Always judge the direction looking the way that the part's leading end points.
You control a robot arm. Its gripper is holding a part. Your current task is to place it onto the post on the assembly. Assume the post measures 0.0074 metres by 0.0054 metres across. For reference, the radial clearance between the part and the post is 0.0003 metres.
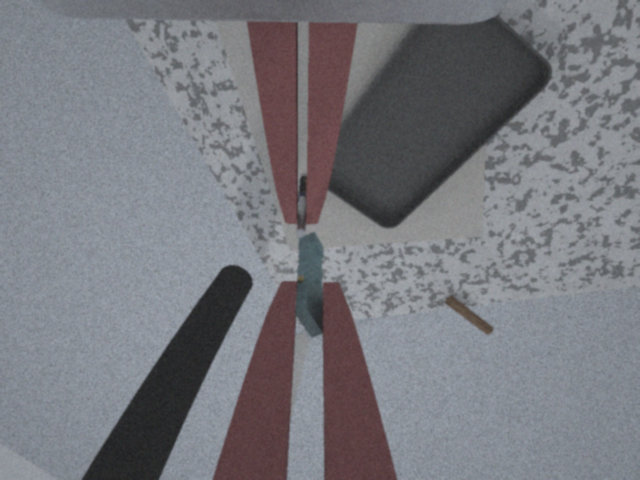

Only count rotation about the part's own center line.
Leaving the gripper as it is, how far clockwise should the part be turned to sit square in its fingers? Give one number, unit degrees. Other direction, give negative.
29
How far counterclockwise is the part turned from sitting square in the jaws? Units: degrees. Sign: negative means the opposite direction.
29
